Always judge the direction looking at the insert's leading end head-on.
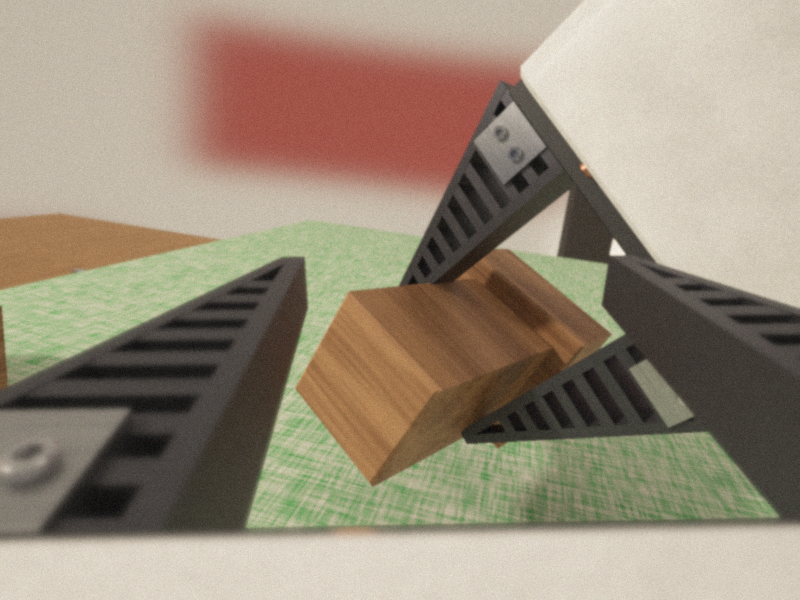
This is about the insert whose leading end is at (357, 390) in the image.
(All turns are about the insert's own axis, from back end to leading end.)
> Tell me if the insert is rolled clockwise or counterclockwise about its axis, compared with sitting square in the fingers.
Counterclockwise

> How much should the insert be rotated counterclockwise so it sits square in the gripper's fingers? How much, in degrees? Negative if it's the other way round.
-17

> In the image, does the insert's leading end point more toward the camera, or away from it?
Toward
